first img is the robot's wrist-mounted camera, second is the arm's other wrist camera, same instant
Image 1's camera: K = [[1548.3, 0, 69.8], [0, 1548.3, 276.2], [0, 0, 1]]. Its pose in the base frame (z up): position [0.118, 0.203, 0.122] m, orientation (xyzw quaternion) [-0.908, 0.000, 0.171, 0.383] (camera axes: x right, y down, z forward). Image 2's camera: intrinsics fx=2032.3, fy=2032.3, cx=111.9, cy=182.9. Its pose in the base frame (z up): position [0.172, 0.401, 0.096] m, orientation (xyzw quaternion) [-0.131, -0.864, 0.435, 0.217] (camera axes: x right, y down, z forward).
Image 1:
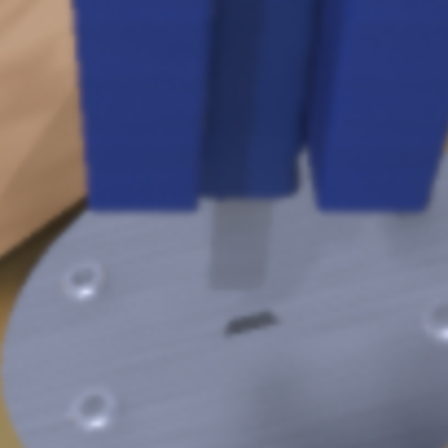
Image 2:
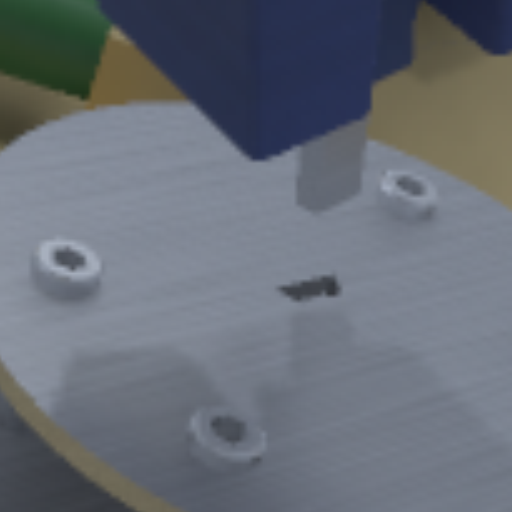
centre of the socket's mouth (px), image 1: [250, 322]
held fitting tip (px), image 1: [234, 283]
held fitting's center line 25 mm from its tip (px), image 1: [256, 65]
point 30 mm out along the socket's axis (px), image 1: [169, 86]
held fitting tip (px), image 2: [331, 198]
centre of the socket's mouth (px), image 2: [313, 290]
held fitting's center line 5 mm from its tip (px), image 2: [336, 146]
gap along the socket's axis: 7.2 mm
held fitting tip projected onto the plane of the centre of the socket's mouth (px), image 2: [300, 276]
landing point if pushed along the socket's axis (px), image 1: [252, 334]
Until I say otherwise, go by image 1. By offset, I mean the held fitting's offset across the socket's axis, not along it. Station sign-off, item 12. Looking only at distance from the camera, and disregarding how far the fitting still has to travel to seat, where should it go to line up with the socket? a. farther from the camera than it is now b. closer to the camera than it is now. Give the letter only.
a
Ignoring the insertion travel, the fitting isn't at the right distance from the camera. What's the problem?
It's too close to the camera.
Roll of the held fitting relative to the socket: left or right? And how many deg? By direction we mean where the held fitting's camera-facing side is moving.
0°
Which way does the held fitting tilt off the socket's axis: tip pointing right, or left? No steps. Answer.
left
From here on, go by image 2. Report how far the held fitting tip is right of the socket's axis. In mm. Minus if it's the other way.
-1.3
